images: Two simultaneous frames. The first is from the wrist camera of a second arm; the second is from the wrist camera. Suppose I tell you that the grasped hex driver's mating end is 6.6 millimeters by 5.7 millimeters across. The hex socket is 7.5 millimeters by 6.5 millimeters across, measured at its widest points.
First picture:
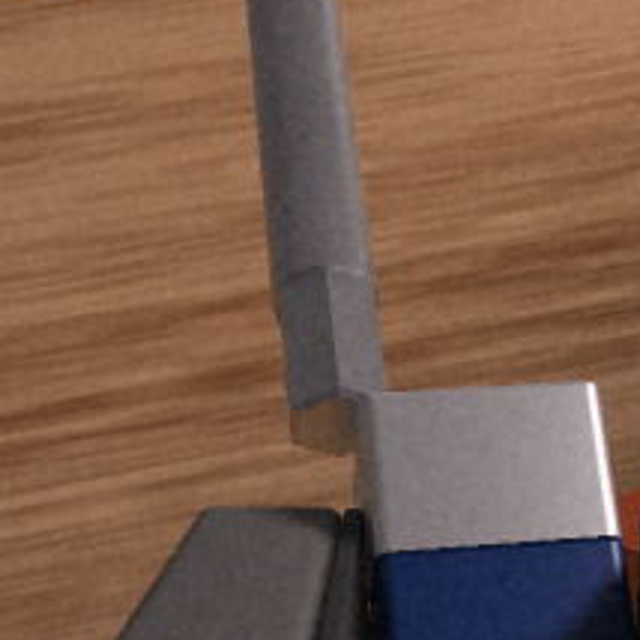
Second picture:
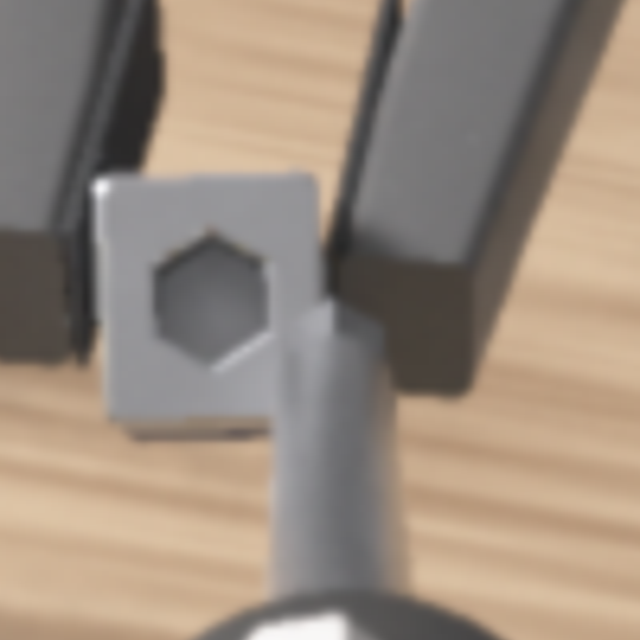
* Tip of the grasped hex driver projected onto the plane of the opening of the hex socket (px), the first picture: (344, 470)
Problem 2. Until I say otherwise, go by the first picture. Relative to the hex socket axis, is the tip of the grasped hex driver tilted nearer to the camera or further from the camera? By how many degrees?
Nearer, 15.6°
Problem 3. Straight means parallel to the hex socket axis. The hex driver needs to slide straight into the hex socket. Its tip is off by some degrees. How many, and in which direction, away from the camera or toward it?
15.6 degrees, toward the camera.
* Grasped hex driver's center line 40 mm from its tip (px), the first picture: (292, 3)
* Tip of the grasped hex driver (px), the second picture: (333, 356)
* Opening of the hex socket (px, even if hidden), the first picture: (468, 437)
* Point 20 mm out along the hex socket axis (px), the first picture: (431, 134)
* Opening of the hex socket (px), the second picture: (211, 299)
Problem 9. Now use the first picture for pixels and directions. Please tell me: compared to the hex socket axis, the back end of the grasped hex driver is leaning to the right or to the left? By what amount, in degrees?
Left, 1.5°
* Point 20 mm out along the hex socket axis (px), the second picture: (197, 267)
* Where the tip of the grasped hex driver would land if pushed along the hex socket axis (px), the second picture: (333, 359)
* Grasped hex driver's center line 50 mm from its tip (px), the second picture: (340, 601)
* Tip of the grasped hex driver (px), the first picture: (340, 427)
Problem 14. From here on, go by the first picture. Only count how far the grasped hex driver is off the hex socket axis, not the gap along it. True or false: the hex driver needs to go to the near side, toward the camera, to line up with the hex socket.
True
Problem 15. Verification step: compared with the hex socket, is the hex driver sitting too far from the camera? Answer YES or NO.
YES
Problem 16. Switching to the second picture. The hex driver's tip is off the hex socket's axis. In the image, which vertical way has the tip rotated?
Up
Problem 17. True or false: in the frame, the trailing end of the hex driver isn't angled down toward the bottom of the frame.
False
